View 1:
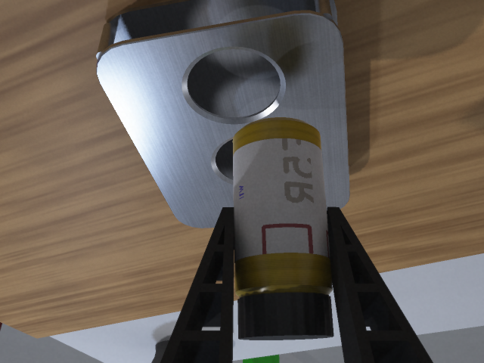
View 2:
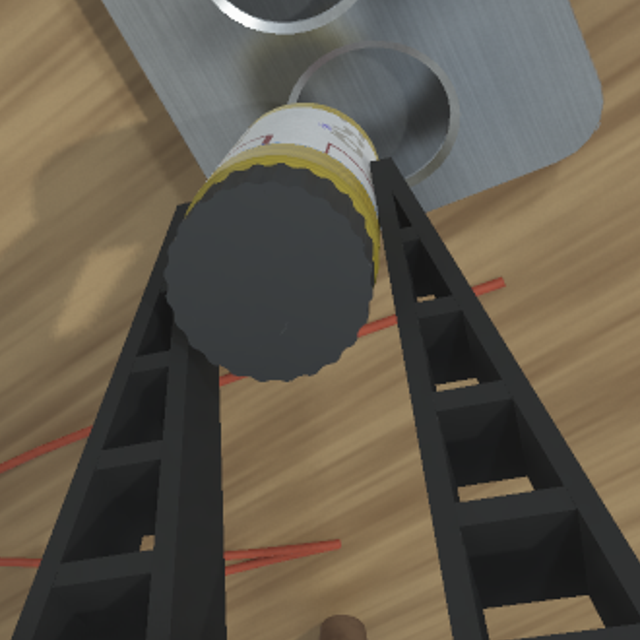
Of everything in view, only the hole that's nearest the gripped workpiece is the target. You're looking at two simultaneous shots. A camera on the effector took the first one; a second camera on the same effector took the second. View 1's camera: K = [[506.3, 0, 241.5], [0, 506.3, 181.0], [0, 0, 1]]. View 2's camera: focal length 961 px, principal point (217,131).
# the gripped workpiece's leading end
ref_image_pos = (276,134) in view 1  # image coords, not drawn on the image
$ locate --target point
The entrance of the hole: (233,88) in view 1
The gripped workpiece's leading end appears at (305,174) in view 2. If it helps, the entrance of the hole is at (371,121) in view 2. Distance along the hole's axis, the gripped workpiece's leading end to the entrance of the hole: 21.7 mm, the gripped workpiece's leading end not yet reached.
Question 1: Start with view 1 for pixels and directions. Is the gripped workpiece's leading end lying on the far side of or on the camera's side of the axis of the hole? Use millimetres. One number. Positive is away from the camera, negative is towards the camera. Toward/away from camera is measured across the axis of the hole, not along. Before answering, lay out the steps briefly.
View 1: leading end at (276,134), hole at (233,88)
View 2: leading end at (305,174), hole at (371,121)
Let g be the gap along the axis, d the offset away from view 1's camera, and s the offset to the right in view 1
s ≈ 14.9 mm
In view 1 it looks 16.1 mm out along the axis: 0.68 g + 0.73 d - 0.04 s = 16.1
In view 2 it looks 8.9 mm out along the axis: 0.44 g - 0.89 d + 0.12 s = 8.9
Solving: g = 21.6 mm, d = 2.7 mm
Final answer: 2.7
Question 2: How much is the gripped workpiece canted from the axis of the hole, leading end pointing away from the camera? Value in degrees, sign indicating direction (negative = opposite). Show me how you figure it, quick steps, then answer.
If it were straight, the gripped workpiece would be seen about 48° from end-on
It's seen about 65° from end-on
Its rear end leans 65 - 48 = 17° away from the camera, so its leading end points towards the camera
Final answer: -17
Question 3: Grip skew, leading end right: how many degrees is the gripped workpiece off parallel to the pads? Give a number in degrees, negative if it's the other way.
-1
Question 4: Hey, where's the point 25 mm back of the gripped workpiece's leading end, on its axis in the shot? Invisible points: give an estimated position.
(279,201)
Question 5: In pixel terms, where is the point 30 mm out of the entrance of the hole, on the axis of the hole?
(233,149)
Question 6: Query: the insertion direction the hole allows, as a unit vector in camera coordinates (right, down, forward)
[-0.01, -0.80, 0.60]
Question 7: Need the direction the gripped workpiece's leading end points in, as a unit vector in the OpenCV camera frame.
[-0.02, -0.94, 0.34]
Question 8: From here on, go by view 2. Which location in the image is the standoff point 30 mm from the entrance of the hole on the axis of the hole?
(381,186)
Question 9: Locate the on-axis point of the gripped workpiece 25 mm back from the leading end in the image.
(295,204)
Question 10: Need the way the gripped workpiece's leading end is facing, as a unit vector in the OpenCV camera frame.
[0.17, -0.18, 0.97]
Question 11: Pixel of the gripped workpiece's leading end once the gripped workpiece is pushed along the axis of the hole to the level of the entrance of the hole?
(305,128)
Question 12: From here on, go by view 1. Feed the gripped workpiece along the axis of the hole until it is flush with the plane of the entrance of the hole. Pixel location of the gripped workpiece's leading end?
(273,92)
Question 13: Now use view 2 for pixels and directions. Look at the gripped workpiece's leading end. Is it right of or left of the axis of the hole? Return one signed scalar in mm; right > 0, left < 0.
-15.2
